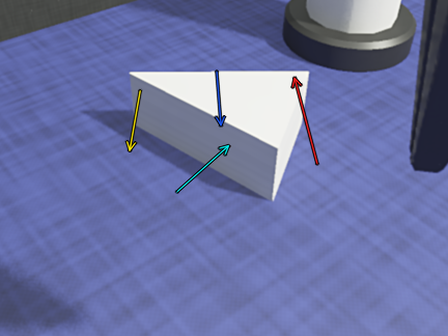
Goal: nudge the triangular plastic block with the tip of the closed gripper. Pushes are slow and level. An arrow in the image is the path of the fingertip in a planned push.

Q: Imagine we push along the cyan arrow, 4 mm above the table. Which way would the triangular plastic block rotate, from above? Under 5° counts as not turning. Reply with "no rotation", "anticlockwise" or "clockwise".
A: no rotation
